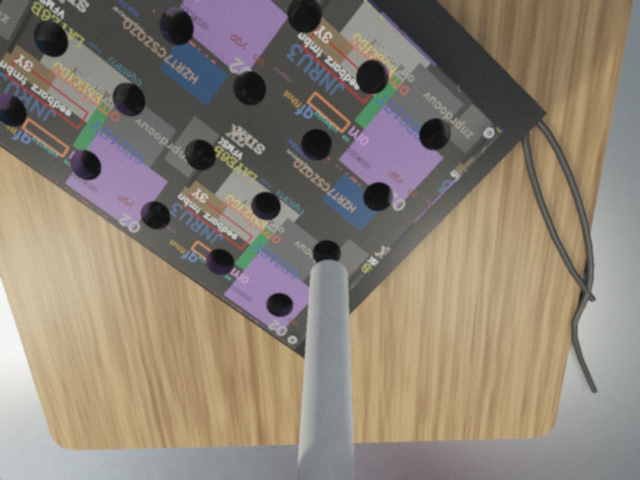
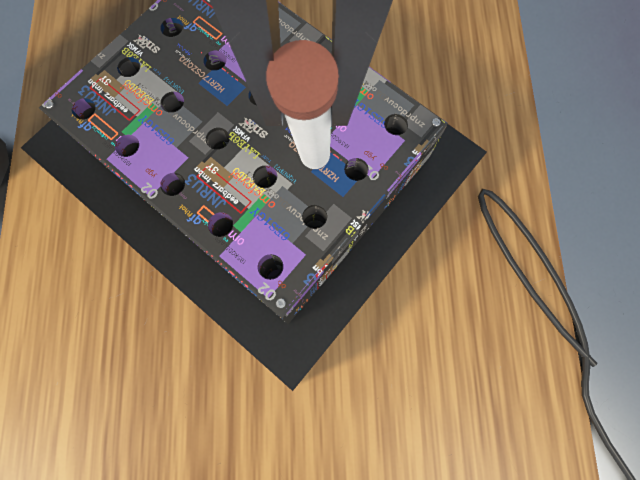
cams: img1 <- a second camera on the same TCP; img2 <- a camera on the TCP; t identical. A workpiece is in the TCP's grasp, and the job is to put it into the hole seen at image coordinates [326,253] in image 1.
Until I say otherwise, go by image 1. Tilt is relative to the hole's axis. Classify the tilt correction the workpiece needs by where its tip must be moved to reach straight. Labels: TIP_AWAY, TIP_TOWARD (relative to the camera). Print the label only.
TIP_AWAY
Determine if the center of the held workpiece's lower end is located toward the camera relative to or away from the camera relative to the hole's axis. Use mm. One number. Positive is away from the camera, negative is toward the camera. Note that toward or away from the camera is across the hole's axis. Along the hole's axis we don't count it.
-13.4
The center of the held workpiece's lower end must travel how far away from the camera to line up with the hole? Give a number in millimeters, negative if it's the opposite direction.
13.4
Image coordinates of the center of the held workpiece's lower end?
[329, 272]
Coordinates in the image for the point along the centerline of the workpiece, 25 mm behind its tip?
[328, 323]
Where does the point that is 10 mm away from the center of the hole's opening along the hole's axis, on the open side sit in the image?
[326, 261]
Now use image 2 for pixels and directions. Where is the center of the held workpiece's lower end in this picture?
[315, 154]
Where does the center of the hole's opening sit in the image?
[314, 216]
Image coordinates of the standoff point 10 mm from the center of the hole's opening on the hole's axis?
[314, 211]
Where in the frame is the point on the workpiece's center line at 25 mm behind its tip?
[313, 143]
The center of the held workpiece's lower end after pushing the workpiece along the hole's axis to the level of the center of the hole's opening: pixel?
[316, 193]
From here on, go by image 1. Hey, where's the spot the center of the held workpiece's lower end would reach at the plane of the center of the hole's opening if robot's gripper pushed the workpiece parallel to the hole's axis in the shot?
[328, 227]
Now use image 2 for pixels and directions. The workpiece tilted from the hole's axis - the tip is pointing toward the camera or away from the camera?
away
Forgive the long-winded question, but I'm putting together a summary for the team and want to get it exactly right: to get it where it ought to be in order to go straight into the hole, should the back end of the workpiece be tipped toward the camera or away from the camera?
Away
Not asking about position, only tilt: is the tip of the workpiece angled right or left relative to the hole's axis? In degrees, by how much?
1.4 degrees right
